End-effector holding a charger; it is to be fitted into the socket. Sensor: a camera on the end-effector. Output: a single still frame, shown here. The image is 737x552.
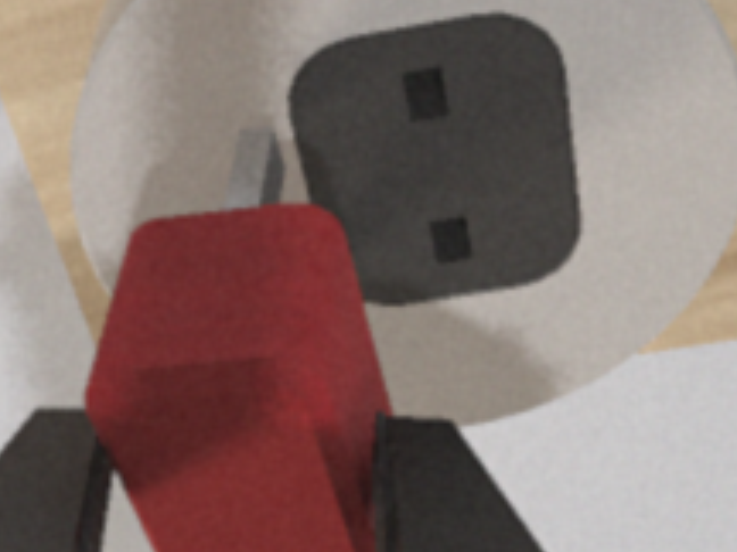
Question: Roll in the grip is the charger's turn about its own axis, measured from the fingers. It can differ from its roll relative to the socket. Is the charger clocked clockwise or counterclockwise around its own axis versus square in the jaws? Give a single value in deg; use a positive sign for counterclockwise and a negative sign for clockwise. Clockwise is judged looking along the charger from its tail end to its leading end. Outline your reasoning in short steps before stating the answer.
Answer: Across its leading end, its midline runs from (269, 218) to (301, 215)
Square in the fingers, that would run from (268, 215) to (301, 218)
So it's rolled about 15° counterclockwise
Answer: 15
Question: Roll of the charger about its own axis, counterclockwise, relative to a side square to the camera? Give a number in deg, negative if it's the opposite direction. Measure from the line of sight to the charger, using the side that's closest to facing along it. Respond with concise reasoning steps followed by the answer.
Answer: Across its leading end, its midline runs from (269, 218) to (301, 215)
Square to the camera, that would run from (268, 214) to (301, 219)
So it's rolled about 20° counterclockwise
Answer: 20
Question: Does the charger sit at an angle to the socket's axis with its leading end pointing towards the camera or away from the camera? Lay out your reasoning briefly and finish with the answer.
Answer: If it were straight, the charger would be seen about 36° from end-on
It's seen about 41° from end-on
Its tail end leans 41 - 36 = 5° away from the camera, so its leading end points towards the camera
Answer: Towards
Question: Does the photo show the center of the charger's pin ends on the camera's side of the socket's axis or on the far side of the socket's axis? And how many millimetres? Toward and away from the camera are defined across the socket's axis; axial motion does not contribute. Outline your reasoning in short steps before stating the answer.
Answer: Leading end at (285, 217), socket at (439, 170)
Gap along the axis ≈ 4.2 mm
Pushed straight in, it lands at (285, 197)
Its miss has a component of 14.5 px away from the camera
Scale that way ≈ 6.66 px/mm
Offset = 14.5 / 6.66 = 2.2 mm
Answer: 2.2 mm to the far side
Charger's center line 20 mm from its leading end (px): (266, 336)
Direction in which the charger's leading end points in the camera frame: [0.11, -0.61, 0.78]
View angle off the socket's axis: 35°
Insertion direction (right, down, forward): [0.01, -0.55, 0.84]
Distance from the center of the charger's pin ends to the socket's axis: 19.2 mm
